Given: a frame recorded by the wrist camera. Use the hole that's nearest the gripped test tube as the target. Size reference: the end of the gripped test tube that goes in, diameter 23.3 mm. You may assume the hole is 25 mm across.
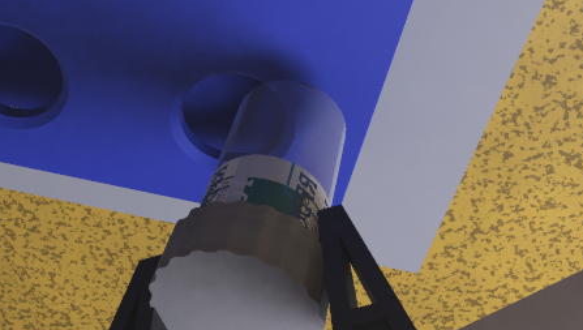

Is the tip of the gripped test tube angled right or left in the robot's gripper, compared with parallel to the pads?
Right
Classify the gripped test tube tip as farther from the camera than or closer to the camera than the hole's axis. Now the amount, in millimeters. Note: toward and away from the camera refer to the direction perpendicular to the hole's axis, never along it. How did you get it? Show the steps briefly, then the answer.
Tip at [291, 122], hole at [232, 124]
Gap along the axis ≈ 7.8 mm
Pushed straight in, it lands at [293, 102]
Its miss has a component of 30.4 px closer to the camera
Scale that way ≈ 3.65 px/mm
Offset = 30.4 / 3.65 = 8.3 mm
=> Closer, 8.3 mm
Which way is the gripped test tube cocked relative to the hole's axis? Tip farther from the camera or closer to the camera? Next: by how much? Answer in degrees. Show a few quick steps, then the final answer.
If it were straight, the gripped test tube would be seen about 35° from end-on
It's seen about 38° from end-on
Its rear end leans 38 - 35 = 3° farther from the camera, so its tip points closer to the camera
=> Closer, 3°
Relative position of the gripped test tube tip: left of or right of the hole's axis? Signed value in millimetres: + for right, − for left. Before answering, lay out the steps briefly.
Tip at [291, 122], hole at [232, 124]
Gap along the axis ≈ 7.8 mm
Pushed straight in, it lands at [293, 102]
Its miss has a component of 57.7 px right
Scale that way ≈ 4.46 px/mm
Offset = 57.7 / 4.46 = 12.9 mm
=> 12.9
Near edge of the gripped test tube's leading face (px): [298, 83]
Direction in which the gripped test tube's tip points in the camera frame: [0.23, -0.59, 0.77]
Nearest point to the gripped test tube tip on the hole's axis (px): [228, 145]
